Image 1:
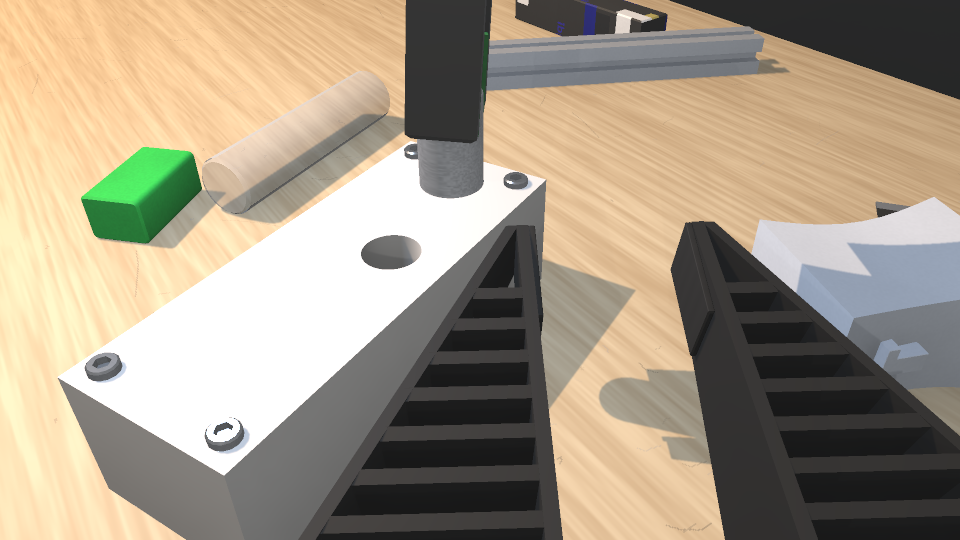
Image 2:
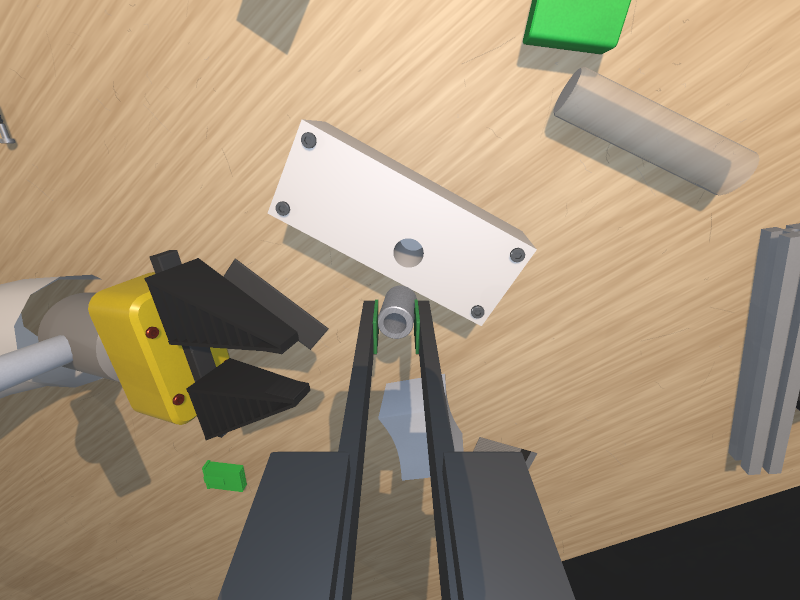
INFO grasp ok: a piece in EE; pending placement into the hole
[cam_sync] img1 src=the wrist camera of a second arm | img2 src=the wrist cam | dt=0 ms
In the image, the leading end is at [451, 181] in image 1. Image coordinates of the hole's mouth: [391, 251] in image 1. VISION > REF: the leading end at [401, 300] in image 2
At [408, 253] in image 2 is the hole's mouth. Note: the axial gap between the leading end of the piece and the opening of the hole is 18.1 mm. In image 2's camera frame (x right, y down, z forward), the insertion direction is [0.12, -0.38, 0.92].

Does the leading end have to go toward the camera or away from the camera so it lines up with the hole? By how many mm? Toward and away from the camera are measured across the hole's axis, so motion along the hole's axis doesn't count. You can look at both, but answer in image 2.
Toward, 13 mm
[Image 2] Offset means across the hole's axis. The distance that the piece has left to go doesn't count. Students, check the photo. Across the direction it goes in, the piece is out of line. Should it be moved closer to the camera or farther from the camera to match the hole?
Closer
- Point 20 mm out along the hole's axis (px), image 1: [383, 168]
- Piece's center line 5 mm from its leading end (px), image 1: [450, 159]
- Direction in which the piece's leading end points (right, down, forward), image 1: [0.01, 0.81, 0.59]
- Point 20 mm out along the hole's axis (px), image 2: [403, 269]
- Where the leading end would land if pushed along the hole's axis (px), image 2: [405, 282]
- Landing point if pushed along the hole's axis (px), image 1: [454, 257]
